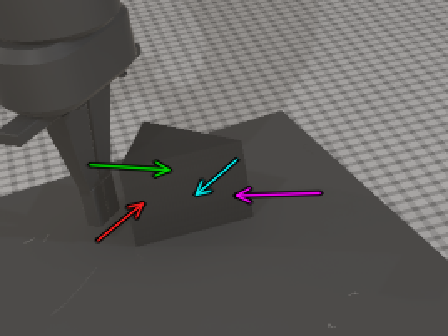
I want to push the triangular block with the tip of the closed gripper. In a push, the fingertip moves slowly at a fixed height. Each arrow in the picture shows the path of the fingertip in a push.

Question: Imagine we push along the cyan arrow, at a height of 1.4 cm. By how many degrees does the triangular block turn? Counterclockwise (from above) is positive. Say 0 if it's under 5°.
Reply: -27
